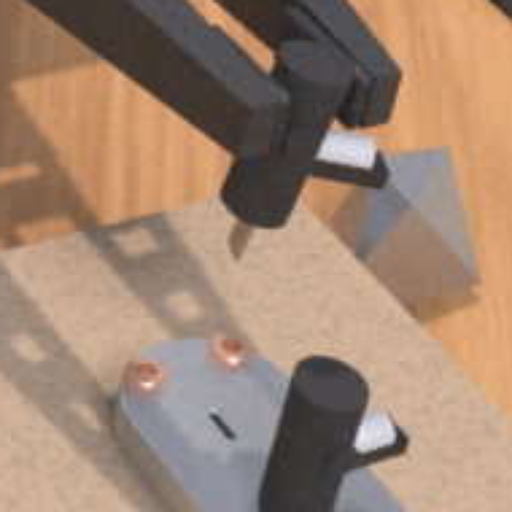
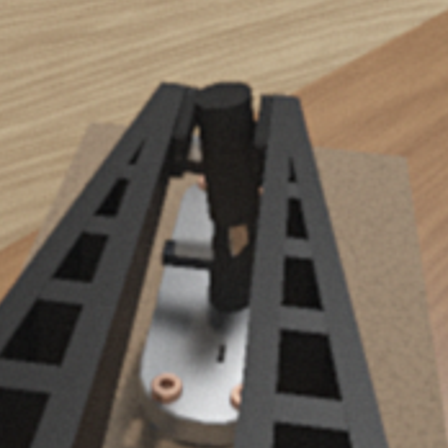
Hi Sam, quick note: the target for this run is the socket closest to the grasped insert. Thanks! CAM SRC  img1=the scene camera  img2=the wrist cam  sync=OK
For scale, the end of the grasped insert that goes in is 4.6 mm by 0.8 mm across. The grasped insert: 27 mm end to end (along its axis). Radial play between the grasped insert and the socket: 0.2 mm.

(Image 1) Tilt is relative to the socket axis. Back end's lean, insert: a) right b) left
a
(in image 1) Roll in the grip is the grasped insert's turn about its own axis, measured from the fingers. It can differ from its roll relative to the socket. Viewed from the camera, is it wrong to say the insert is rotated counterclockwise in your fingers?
Yes
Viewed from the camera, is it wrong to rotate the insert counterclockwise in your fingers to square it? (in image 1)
No
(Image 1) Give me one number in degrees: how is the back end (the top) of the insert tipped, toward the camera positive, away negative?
-6.5°
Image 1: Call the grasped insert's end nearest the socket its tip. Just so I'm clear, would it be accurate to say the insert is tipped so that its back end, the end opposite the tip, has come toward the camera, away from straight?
No
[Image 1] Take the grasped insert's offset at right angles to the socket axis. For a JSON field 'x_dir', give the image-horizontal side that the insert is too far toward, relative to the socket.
left
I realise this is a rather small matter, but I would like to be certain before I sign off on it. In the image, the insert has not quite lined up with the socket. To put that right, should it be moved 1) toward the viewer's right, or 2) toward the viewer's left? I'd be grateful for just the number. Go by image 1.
1
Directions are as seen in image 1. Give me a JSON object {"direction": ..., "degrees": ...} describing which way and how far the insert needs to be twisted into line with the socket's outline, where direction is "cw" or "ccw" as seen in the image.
{"direction": "ccw", "degrees": 23.5}
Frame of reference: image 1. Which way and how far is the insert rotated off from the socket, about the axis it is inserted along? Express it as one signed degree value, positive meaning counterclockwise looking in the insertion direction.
-23.5°
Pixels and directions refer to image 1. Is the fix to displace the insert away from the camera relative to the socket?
No
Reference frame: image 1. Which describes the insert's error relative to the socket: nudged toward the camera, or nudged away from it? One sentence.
It's nudged away from the camera.
